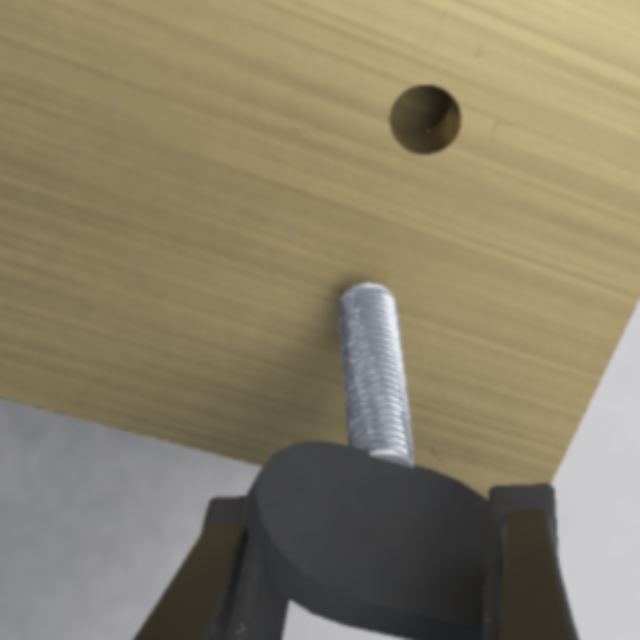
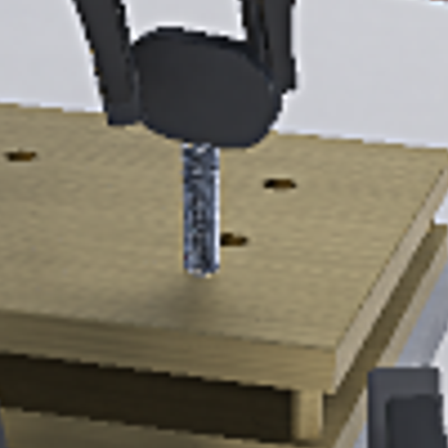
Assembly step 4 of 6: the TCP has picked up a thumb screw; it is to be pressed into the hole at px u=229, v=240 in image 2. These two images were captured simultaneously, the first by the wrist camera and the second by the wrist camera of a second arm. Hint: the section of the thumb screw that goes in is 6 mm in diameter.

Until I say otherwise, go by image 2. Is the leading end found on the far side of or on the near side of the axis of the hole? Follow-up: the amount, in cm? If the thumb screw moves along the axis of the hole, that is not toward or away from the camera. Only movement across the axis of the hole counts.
1.91 cm to the near side
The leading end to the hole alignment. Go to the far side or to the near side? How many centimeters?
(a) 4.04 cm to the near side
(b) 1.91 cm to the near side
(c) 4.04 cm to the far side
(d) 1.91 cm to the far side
d
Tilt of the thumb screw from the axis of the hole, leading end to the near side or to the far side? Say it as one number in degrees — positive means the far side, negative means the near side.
15
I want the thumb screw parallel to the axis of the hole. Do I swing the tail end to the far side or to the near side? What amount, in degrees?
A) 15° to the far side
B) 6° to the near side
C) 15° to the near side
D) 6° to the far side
A
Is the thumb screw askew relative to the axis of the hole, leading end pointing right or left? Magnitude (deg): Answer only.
1° right
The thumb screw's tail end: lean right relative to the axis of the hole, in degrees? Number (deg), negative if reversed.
-1
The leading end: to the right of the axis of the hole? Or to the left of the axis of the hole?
Left
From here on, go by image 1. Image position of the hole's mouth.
(425, 119)
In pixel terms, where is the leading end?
(367, 304)
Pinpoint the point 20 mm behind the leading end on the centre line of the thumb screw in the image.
(380, 439)
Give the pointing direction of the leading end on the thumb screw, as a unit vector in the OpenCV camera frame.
[-0.17, -0.68, 0.71]
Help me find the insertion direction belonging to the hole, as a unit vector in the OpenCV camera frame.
[-0.22, -0.48, 0.85]
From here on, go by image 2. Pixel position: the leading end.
(201, 266)
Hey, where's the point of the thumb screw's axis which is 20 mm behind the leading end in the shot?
(200, 163)
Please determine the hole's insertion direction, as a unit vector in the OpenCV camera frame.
[-0.06, 0.93, 0.37]
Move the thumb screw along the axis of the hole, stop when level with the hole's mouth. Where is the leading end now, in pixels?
(201, 278)
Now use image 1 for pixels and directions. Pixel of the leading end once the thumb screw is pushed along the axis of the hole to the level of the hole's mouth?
(365, 296)
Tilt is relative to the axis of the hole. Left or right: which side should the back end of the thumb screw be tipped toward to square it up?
Right
